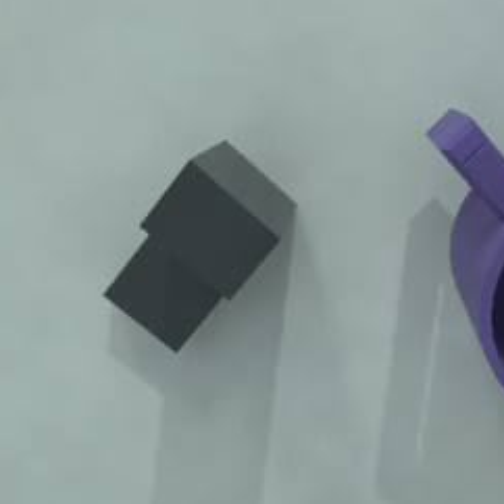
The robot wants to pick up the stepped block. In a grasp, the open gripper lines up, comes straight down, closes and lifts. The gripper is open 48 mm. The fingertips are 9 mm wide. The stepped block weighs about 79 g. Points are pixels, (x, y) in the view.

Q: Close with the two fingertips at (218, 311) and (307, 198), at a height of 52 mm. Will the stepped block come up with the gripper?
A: Yes
